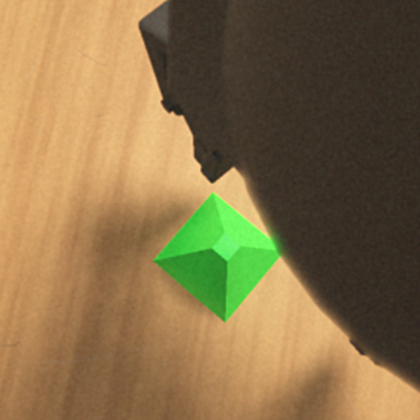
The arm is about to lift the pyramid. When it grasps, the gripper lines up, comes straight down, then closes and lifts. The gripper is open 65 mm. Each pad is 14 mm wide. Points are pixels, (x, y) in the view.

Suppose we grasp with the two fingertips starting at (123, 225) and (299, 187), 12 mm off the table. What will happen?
It slips out of the fingers as they lift.
